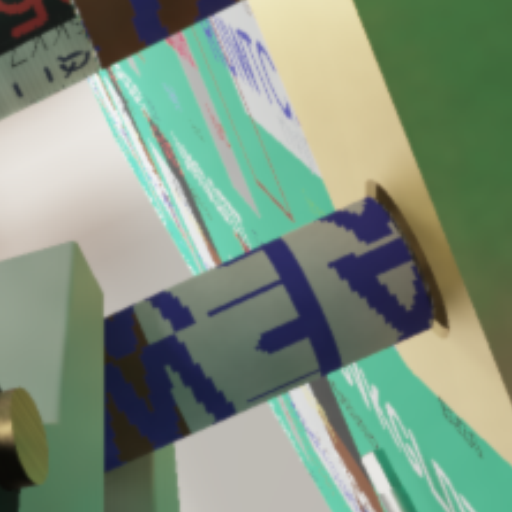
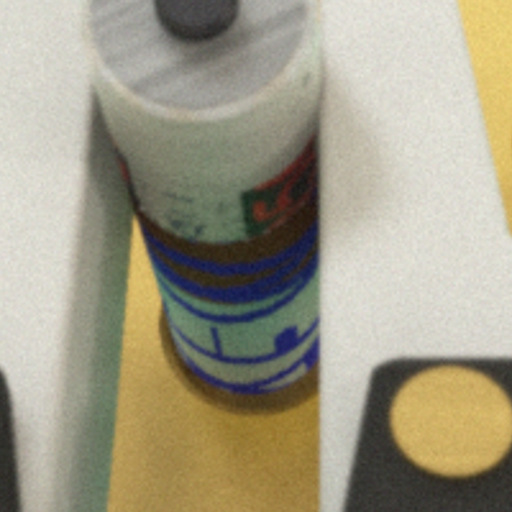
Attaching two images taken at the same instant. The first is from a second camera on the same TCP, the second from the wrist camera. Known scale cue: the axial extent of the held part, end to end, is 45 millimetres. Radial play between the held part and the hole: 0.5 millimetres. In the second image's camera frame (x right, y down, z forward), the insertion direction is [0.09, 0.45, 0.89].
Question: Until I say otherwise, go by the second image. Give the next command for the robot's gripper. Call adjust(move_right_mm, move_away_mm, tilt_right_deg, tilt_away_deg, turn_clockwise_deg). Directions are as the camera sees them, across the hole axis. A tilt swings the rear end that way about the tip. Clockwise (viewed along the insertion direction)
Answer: adjust(0.2, -0.3, 0, 0, 0)
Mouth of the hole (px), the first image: (405, 259)
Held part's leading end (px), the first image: (402, 260)
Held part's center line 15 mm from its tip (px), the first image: (208, 348)
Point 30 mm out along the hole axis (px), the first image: (24, 432)
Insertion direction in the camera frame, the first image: [0.90, -0.42, -0.14]
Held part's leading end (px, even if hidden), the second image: (251, 317)
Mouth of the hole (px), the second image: (254, 321)
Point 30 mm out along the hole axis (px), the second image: (222, 141)
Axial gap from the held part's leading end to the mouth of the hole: 0.2 mm
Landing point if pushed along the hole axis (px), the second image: (251, 318)
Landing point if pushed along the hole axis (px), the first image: (404, 259)
